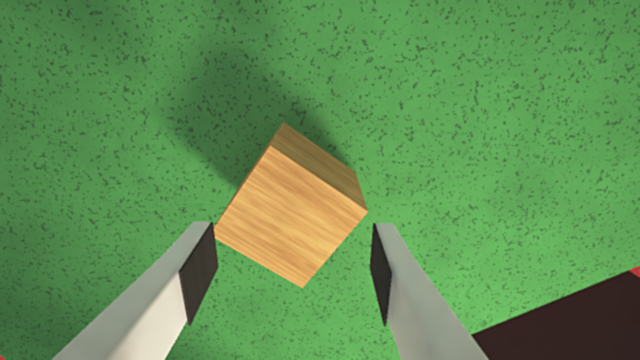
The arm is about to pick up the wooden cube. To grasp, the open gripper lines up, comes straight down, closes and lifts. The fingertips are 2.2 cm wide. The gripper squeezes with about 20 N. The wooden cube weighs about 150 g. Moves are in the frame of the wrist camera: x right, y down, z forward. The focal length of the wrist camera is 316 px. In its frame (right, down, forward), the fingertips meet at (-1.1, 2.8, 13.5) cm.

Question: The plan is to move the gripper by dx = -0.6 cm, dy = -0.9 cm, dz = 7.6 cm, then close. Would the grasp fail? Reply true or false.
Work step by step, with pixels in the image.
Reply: Open fingertips: (244, 207) and (343, 208)
Their height above the table: 2.5 cm
Way in: a finger hits the wooden cube at (227, 220).
Answer: true

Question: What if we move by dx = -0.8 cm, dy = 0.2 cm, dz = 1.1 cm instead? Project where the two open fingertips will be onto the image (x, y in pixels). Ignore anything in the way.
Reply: (206, 244) and (349, 245)

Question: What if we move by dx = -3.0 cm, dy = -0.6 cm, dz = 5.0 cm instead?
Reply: (192, 217) and (306, 218)

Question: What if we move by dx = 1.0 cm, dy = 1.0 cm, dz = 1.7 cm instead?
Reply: (248, 258) and (385, 259)

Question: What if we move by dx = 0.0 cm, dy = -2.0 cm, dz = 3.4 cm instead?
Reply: (237, 193) and (360, 194)
